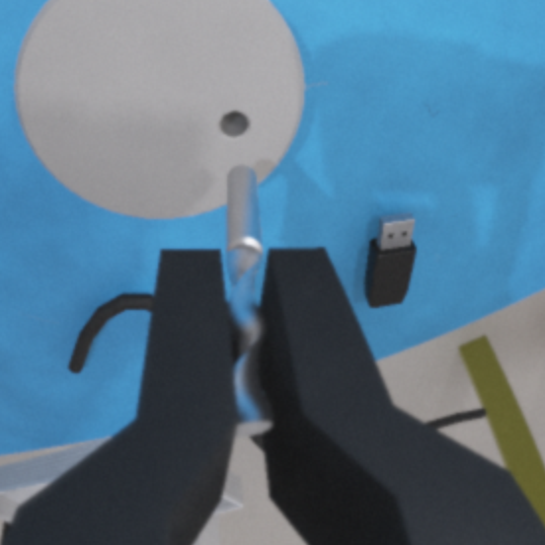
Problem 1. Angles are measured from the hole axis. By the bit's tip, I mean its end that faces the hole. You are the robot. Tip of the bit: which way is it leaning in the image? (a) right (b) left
a

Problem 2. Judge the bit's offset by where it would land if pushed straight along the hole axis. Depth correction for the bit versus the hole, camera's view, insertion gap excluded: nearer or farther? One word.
nearer

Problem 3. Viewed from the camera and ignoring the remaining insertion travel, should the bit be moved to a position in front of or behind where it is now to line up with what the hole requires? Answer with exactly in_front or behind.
in_front

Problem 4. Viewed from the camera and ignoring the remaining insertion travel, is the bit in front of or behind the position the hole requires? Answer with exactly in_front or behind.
behind

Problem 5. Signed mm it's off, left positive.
0.9 mm

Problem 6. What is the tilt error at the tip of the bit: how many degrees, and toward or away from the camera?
6° away from the camera

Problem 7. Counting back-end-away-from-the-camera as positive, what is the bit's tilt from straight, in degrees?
-6 degrees
